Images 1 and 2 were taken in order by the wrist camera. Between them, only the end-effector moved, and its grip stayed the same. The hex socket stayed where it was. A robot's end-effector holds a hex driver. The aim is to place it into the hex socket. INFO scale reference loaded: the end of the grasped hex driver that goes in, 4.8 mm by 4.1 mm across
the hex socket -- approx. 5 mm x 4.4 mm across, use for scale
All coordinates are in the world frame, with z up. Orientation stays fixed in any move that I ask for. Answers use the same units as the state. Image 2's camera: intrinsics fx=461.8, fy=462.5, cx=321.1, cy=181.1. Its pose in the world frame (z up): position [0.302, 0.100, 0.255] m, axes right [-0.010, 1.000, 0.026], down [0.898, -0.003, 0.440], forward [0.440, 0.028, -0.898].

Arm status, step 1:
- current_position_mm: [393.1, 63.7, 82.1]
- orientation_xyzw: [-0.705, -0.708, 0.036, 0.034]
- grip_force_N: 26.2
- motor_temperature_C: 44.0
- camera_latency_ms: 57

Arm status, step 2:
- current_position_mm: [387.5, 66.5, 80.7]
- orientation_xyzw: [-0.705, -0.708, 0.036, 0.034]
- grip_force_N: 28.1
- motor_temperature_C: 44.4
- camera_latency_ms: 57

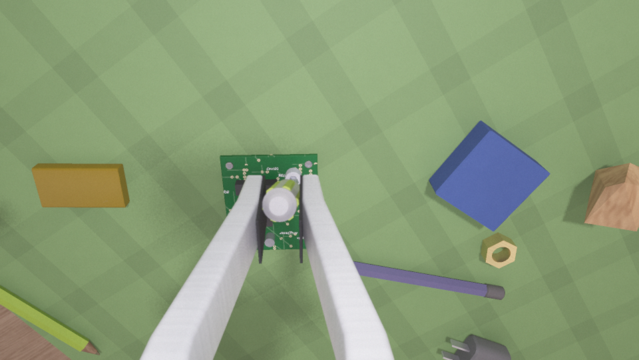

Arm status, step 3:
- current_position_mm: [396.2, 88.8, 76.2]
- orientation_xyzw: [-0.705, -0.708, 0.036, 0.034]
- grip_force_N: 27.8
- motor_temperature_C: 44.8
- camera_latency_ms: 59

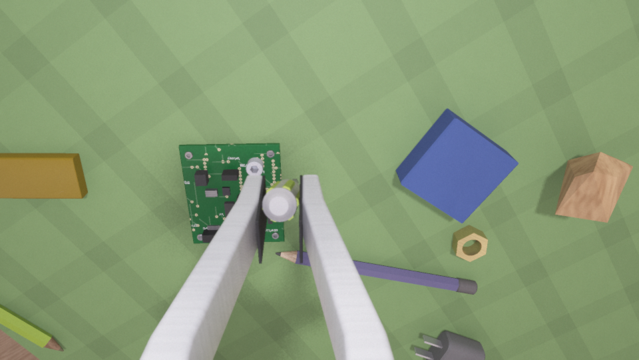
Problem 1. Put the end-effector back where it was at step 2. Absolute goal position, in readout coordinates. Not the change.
[387.5, 66.5, 80.7]

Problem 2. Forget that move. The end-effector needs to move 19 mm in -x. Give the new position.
[377.2, 88.8, 76.2]
